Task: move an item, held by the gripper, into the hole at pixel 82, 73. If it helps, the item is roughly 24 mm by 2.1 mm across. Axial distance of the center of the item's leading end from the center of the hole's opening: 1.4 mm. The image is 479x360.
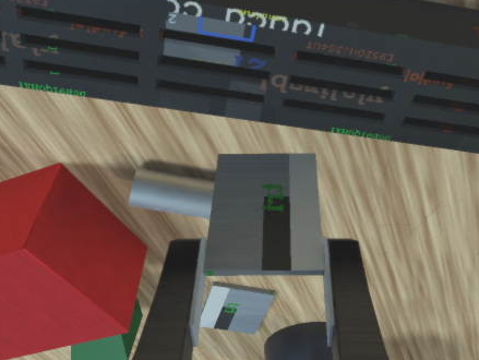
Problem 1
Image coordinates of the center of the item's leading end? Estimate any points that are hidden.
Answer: (266, 155)

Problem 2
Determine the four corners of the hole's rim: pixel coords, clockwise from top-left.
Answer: (25, 61), (137, 77), (137, 85), (26, 69)

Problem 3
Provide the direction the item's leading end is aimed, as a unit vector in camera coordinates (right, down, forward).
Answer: [0.00, -0.56, 0.83]

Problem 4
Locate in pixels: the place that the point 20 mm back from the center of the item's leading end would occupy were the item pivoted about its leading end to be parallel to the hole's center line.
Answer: (264, 225)

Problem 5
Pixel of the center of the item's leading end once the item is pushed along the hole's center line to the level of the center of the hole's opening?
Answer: (267, 151)

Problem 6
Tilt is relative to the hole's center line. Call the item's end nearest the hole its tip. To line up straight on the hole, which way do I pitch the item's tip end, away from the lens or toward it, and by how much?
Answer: Toward the lens, 3°

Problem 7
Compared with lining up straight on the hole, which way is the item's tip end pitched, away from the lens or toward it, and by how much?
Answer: Away from the lens, 3°

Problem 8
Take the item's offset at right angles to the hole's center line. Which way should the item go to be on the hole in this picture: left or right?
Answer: left

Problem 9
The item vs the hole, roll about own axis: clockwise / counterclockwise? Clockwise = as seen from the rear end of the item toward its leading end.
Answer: Counterclockwise

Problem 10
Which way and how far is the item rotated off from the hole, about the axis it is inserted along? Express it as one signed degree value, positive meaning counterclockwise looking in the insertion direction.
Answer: +11°

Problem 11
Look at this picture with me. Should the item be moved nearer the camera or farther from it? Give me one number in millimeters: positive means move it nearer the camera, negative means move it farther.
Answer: +13 mm

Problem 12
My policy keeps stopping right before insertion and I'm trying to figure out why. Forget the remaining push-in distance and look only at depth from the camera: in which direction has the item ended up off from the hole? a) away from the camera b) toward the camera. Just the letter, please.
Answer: a
